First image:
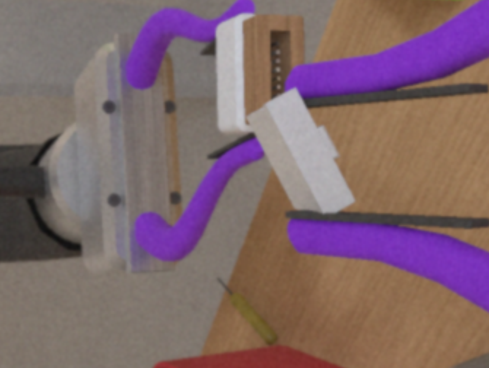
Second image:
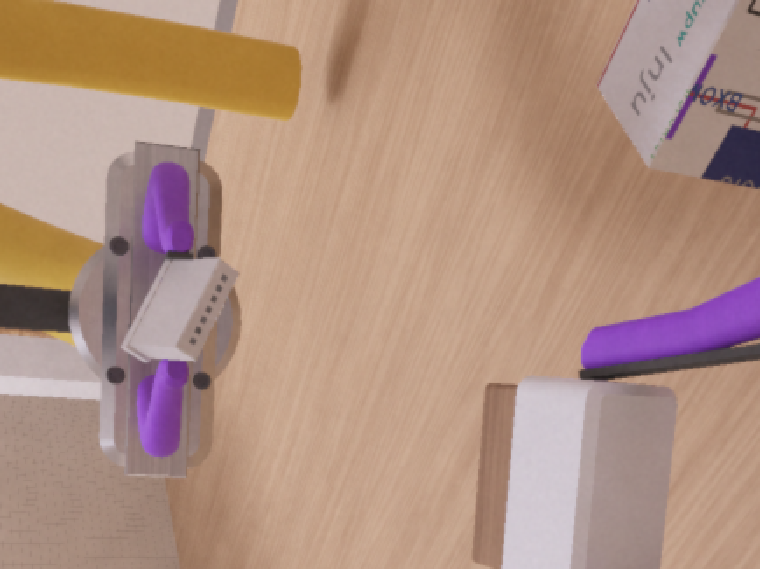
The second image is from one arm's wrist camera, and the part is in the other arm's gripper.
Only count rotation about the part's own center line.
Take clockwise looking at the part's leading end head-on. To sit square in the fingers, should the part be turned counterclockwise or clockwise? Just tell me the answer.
counterclockwise
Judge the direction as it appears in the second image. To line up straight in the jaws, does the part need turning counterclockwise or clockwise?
counterclockwise
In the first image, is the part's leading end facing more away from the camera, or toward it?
away
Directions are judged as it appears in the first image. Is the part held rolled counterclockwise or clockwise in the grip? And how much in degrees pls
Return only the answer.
counterclockwise, 27°
